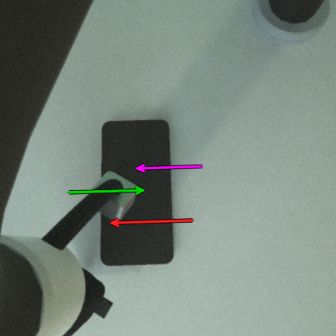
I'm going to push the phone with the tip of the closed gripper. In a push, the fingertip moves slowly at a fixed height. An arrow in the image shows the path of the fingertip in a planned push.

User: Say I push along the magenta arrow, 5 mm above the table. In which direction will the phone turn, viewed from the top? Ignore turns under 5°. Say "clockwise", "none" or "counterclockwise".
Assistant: counterclockwise
